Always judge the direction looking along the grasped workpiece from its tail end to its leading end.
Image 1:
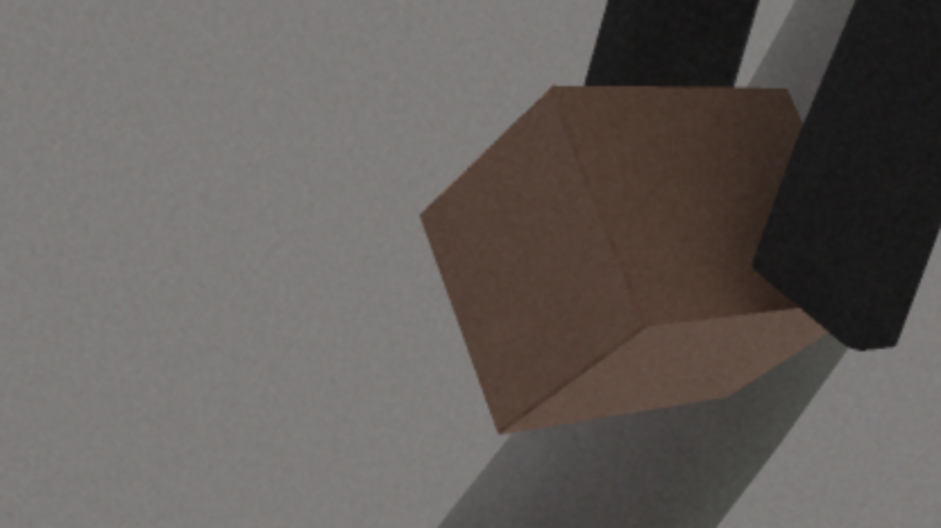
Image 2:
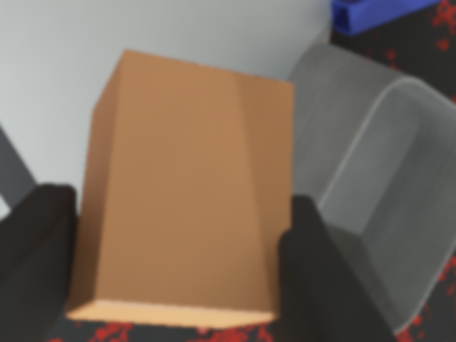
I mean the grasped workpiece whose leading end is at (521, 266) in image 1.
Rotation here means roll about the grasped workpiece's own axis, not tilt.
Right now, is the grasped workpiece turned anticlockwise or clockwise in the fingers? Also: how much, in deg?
clockwise, 20°
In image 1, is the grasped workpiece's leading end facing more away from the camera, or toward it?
toward
